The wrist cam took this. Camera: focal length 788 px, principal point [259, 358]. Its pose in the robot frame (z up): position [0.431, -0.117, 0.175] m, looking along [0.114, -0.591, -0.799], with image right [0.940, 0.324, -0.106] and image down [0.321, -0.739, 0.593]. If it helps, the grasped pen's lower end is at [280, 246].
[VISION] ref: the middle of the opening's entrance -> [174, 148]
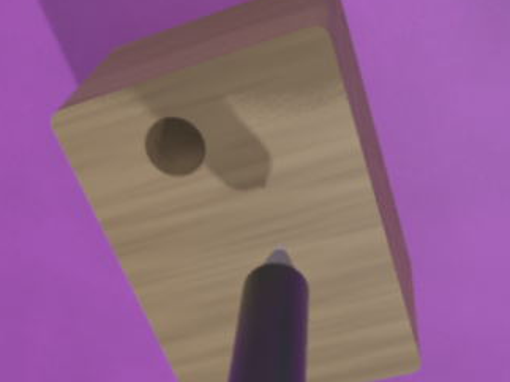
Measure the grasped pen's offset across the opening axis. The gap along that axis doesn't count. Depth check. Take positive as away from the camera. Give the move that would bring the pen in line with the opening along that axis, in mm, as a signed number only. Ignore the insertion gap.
-4
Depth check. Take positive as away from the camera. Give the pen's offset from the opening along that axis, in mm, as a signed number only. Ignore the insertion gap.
+4
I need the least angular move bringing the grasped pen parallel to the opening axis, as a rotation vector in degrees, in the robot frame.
[1, -2, 0]
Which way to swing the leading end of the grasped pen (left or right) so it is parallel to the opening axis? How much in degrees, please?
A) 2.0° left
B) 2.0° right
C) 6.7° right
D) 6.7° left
B
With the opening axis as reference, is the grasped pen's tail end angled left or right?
right
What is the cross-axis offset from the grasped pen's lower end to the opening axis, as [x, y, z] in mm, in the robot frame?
[-22.9, 3.3, 0.0]
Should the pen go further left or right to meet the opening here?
left
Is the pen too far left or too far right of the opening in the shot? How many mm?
Right, 23 mm
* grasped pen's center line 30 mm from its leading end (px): [270, 350]
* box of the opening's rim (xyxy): [144, 118, 204, 176]
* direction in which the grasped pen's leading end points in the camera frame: [0.07, -0.60, 0.80]
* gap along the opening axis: 15 mm
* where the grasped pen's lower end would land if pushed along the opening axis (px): [287, 207]
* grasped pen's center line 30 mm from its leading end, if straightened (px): [262, 349]
